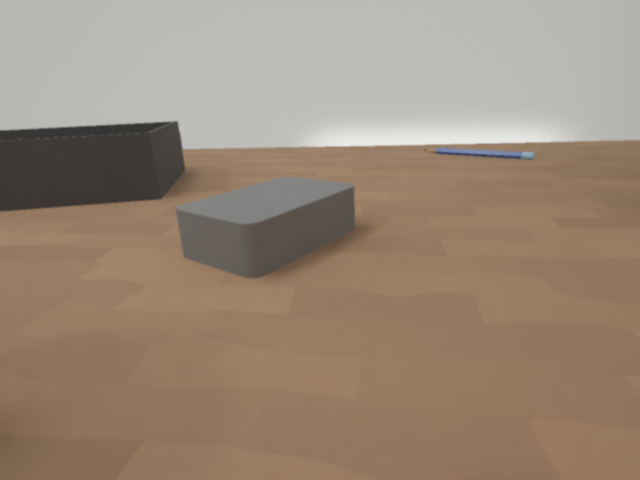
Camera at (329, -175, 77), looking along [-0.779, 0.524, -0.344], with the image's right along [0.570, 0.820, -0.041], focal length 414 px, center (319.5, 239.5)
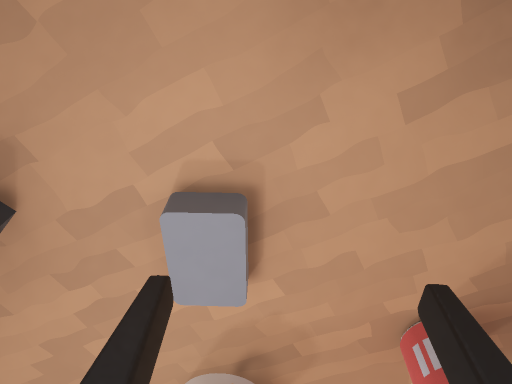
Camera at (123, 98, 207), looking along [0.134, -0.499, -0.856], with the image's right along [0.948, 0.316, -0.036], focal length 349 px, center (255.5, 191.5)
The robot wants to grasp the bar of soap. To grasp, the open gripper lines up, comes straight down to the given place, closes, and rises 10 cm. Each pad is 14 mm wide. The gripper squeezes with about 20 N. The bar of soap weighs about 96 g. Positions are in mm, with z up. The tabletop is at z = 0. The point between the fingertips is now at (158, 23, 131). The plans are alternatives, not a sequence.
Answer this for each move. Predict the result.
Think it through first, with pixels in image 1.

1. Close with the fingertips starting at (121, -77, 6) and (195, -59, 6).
Open fingertips: (258, 223) and (366, 252)
Their height above the table: 6 mm
Way in: a finger hits the bar of soap at (247, 193).
Answer: A finger hits the bar of soap on the way in.

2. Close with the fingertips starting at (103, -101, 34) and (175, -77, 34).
Open fingertips: (200, 176) and (306, 192)
Their height above the table: 34 mm
Way in: clear.
Between the pads: nothing. They close 9 mm short of it.
Answer: The fingers miss it, and close on air.

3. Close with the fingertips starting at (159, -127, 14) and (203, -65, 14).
Open fingertips: (191, 249) and (368, 243)
Their height above the table: 14 mm
Way in: clear.
The fingers overlap it by 11 mm from their tips.
They only catch its edge, so the first finger pushes it aside.
Answer: A finger catches its edge, and pushes it aside.

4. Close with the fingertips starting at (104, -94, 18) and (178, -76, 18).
Open fingertips: (216, 203) and (314, 227)
Their height above the table: 18 mm
Way in: clear.
The fingers overlap it by 8 mm from their tips.
Width at the pads: 56 mm
Once gripped, the pads press on it about 5° from head-on.
Weight: about 96 g
Center of mass: (273, 218), 10 mm horizontally from the middle of where it's gripped
The pads can hold that.
Answer: It's held firmly, and lifts cleanly.

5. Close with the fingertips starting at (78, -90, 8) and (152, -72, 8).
Open fingertips: (208, 209) and (293, 232)
Their height above the table: 8 mm
Way in: a finger hits the bar of soap at (299, 198).
Answer: A finger hits the bar of soap on the way in.
